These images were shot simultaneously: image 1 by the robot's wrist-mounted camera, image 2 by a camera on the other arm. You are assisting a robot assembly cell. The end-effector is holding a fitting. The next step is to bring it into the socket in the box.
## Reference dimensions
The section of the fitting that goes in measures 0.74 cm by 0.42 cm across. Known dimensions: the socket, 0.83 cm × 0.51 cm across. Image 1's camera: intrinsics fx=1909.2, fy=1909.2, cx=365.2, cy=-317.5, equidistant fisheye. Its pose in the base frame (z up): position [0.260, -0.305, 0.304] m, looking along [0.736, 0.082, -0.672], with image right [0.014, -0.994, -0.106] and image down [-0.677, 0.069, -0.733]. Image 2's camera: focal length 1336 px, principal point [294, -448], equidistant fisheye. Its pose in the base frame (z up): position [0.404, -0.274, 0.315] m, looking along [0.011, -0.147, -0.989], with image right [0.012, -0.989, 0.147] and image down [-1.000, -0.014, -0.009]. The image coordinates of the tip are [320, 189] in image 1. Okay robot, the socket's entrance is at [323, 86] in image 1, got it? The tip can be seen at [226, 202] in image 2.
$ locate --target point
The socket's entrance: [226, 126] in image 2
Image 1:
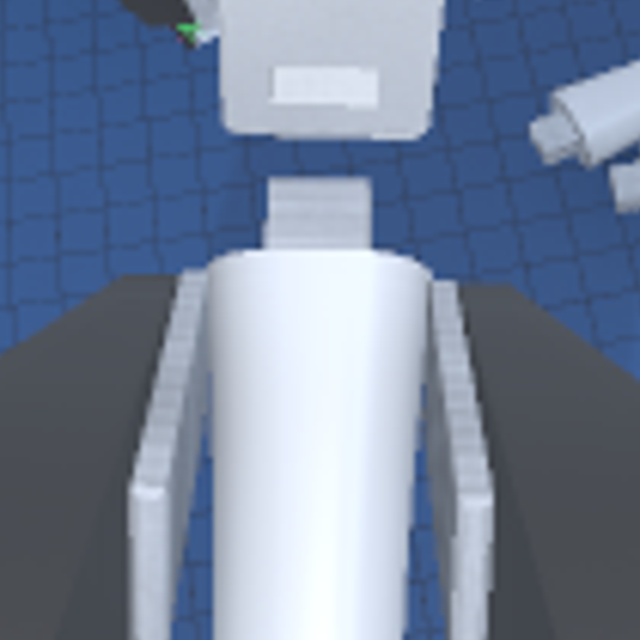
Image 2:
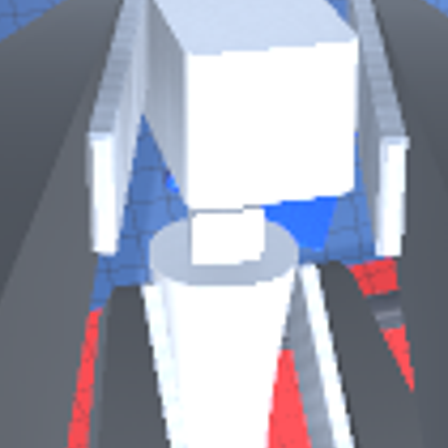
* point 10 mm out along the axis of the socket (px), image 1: [320, 198]
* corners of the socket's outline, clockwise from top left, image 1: [269, 65], [379, 69], [376, 105], [269, 102]
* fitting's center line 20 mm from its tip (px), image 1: [313, 451]
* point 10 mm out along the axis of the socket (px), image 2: [226, 208]
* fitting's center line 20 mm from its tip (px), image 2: [219, 333]
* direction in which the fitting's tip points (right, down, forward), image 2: [0.06, -0.98, -0.17]
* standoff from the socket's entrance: 0.0093 m
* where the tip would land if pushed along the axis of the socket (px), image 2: [226, 126]
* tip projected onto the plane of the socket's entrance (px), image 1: [323, 86]
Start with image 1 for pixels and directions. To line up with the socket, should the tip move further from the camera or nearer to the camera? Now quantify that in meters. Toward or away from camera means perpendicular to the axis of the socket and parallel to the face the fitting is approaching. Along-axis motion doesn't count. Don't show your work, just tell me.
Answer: 0.0000 m
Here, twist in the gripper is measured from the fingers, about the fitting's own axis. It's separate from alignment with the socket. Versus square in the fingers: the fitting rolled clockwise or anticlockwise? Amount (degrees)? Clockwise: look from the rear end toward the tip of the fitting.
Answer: 4 deg anticlockwise
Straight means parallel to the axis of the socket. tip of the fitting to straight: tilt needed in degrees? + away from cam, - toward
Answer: +9°
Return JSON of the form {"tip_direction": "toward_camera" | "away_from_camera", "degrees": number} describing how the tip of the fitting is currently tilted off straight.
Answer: {"tip_direction": "toward_camera", "degrees": 9}
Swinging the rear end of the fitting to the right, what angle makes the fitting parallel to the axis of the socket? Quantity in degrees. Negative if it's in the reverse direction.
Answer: 0
